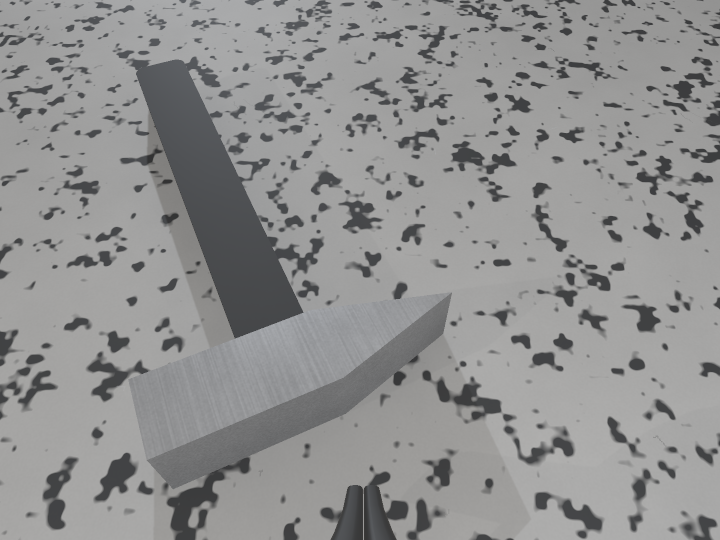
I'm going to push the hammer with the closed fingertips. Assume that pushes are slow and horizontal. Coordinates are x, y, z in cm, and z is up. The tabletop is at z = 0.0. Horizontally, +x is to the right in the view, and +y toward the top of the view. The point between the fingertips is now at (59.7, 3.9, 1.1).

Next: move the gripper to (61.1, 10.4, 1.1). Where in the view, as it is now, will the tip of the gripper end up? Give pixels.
(403, 303)

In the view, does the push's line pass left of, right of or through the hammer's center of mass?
Right of it

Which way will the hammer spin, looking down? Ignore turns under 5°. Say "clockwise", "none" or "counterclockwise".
counterclockwise
